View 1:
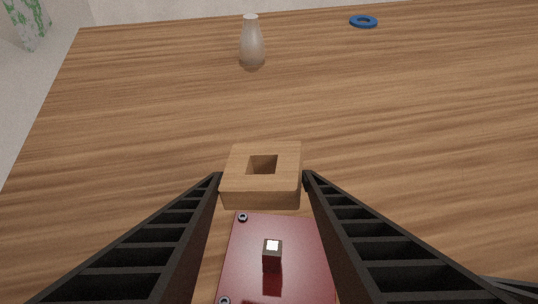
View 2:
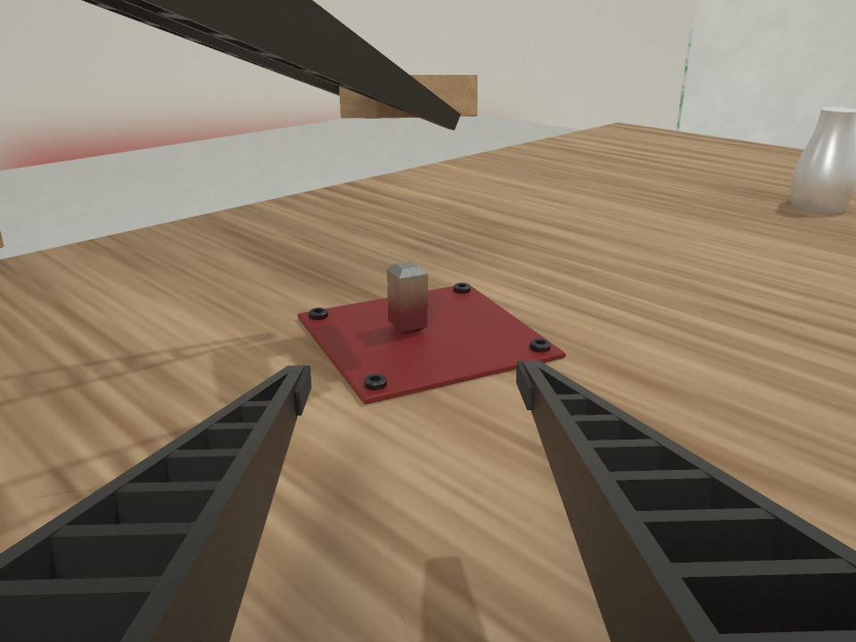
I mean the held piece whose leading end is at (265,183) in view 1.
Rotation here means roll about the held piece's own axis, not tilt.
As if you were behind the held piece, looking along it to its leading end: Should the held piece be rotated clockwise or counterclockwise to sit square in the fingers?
Counterclockwise
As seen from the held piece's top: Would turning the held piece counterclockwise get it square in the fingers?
Yes
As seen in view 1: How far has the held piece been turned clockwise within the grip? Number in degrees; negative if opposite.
9.0
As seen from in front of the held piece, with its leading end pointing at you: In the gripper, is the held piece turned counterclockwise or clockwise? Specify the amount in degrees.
9.0 deg counterclockwise
